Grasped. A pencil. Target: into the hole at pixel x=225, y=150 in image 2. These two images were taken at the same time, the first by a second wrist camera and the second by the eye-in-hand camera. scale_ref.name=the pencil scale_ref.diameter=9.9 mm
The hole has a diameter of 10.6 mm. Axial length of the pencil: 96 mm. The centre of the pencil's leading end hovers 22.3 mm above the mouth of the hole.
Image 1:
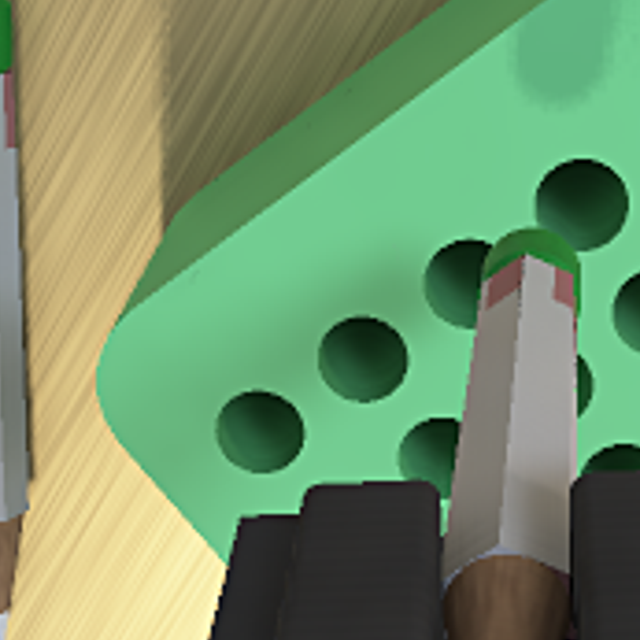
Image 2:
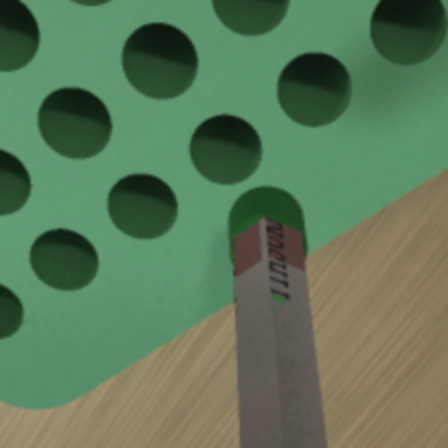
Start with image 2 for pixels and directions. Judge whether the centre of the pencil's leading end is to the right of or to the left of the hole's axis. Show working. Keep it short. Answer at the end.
Leading end at [265, 218], hole at [225, 150]
Gap along the axis ≈ 22.3 mm
Pushed straight in, it lands at [266, 146]
Its miss has a component of 40.5 px right
Scale that way ≈ 6.95 px/mm
Offset = 40.5 / 6.95 = 5.8 mm
So: right

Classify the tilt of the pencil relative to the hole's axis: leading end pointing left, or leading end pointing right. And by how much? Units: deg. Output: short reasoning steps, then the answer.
Leading end at [265, 218]
30 mm back along its center line: [275, 341]
If it were straight, that would be at [264, 341]
The difference has a component of 11.0 px right
At about 8.82 px/mm, that's 11.0 / 8.82 = 1.2 mm
Its back end leans asin(1.2 / 30) = 2° that way, so its leading end points left
So: left, 2°

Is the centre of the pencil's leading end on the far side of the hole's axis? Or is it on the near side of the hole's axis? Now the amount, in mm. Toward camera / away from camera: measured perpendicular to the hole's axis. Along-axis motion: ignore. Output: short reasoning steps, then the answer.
Image 2: leading end at [265, 218], hole at [225, 150]
Image 1: leading end at [532, 273], hole at [581, 205]
Let g be the gap along the axis, d the offset away from image 2's camera, and s the offset to the right in image 2
s ≈ 5.8 mm
In image 2 it looks 8.0 mm out along the axis: 0.4 g + 0.91 d - 0.03 s = 8.0
In image 1 it looks 5.7 mm out along the axis: 0.27 g - 0.94 d - 0.2 s = 5.7
Solving: g = 22.4 mm, d = -0.9 mm
So: near side, 0.9 mm
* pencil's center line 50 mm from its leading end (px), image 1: [517, 471]
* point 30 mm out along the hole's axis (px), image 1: [594, 289]
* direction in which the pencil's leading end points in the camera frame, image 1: [0.07, -0.44, 0.90]
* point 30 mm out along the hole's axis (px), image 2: [219, 250]
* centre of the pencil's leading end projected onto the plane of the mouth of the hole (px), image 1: [528, 212]
